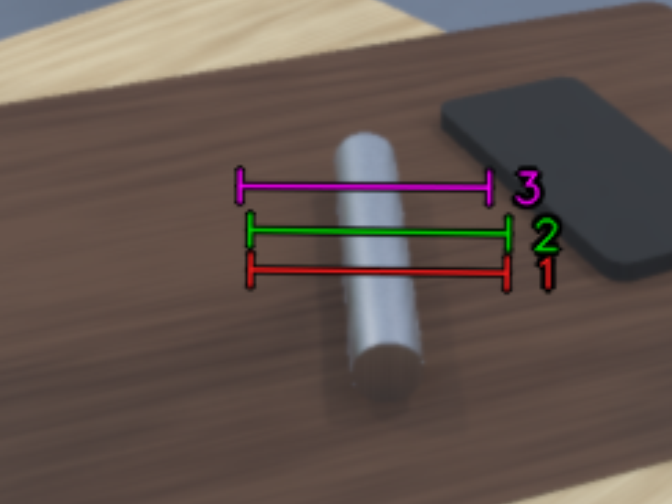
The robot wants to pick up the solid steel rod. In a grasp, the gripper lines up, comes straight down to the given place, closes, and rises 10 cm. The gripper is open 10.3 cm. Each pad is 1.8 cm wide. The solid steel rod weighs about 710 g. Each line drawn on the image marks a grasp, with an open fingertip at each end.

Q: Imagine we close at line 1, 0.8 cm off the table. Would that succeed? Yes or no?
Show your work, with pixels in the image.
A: Open fingertips: (250, 269) and (507, 273)
Way in: clear.
The fingers overlap it by 1.9 cm from their tips.
Width at the pads: 2.7 cm
Once gripped, the pads press on it head-on.
Weight: about 710 g
Center of mass: (375, 257), 0.3 cm horizontally from the middle of where it's gripped
The pads can hold that.
Answer: Yes
